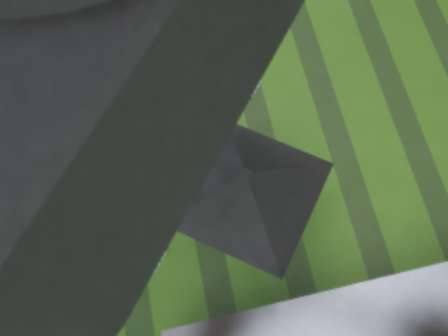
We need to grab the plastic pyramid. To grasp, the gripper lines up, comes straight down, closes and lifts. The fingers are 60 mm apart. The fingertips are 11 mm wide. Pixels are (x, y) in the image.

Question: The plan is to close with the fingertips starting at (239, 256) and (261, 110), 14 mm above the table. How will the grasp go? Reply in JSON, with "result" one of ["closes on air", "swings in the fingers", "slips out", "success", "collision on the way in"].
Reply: {"result": "slips out"}
